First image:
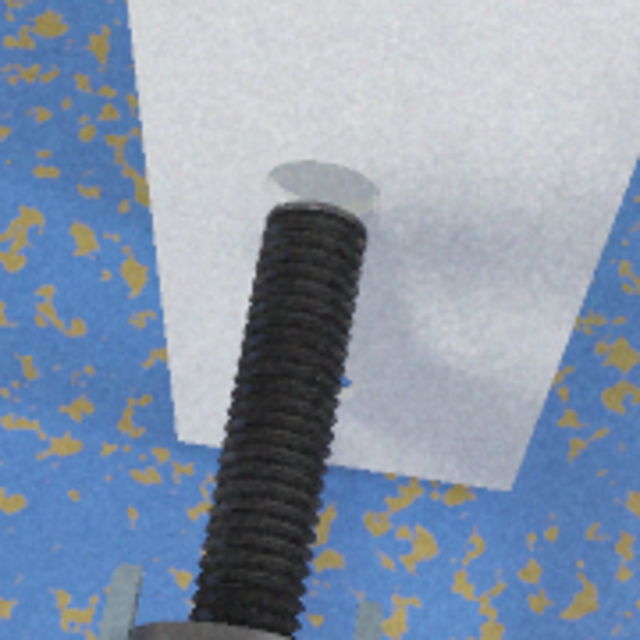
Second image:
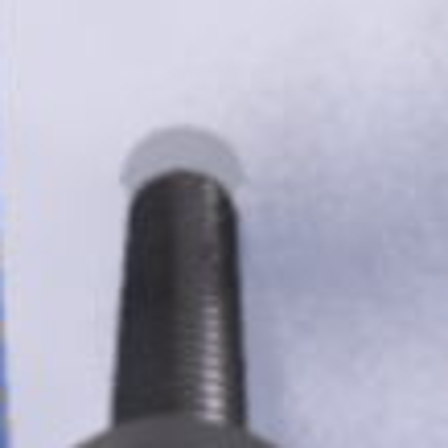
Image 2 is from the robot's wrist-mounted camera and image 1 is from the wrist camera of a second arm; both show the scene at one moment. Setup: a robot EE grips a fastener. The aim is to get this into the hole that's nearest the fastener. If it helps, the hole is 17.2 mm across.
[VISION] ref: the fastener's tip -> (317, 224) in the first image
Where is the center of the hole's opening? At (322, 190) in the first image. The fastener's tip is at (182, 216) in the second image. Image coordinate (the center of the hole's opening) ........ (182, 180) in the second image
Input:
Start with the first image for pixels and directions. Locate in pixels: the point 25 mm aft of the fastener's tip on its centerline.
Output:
(289, 378)
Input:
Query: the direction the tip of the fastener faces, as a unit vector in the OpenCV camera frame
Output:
[0.17, -0.93, 0.33]
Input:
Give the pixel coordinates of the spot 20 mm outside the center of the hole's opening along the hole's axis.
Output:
(301, 313)
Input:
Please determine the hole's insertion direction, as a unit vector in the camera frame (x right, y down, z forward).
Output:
[0.16, -0.93, 0.34]
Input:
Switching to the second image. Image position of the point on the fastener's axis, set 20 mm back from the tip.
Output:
(180, 293)
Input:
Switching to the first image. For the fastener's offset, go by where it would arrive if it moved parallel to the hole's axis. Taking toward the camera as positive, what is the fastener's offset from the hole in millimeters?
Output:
-3.7 mm
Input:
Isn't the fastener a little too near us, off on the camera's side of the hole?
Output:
No
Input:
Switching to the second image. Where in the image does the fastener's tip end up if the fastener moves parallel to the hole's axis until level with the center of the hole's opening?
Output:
(181, 203)
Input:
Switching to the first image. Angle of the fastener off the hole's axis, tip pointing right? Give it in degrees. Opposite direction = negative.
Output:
+1
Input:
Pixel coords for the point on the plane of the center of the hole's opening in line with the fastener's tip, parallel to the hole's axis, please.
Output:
(321, 202)
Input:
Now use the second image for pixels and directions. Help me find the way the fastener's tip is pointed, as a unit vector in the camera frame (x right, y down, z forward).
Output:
[0.01, -0.42, 0.91]
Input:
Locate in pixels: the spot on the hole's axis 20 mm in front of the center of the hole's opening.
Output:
(183, 252)
